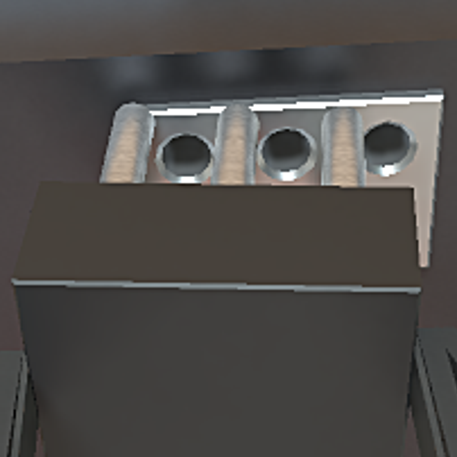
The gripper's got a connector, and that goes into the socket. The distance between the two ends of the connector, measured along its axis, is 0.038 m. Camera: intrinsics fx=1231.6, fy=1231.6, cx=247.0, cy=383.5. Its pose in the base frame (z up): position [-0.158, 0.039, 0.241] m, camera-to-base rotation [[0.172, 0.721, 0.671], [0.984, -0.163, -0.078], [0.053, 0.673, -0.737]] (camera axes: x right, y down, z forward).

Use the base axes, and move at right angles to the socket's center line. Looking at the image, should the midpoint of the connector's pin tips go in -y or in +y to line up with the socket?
+y

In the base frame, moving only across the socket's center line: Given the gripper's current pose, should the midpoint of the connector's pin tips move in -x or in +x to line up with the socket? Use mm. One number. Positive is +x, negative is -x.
6.6

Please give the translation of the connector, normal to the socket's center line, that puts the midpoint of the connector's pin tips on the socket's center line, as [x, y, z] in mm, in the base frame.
[6.6, 4.9, 0.0]

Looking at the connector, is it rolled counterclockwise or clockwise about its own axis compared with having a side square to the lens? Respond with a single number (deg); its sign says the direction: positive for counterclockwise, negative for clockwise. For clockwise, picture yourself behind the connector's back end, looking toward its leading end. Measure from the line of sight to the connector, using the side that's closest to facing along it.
5.4

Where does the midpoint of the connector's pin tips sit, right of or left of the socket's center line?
Left

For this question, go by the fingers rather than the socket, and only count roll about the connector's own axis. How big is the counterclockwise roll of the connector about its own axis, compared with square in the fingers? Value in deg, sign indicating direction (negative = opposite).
-0.8

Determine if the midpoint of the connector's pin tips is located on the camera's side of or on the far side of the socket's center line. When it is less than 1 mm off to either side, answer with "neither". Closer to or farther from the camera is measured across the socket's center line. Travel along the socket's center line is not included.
Camera's side

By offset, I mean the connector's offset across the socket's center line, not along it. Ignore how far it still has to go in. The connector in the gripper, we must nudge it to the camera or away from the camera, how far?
Away from the camera, 6.2 mm.

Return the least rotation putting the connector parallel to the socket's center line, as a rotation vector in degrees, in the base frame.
[-6, -1, 0]

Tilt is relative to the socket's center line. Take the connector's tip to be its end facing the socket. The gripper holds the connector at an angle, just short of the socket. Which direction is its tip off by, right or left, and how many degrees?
Right, 5.9 degrees

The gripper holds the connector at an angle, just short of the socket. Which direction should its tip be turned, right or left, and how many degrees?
Left, 5.9 degrees
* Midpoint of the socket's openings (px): (287, 196)
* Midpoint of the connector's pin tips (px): (239, 166)
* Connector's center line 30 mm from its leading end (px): (223, 334)
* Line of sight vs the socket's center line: 34.1°
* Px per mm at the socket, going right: 8.1
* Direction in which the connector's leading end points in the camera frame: [0.05, -0.69, 0.72]
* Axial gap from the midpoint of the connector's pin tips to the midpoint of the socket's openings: 1.7 mm
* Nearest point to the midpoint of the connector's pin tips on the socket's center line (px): (288, 204)
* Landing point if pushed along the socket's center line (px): (238, 158)
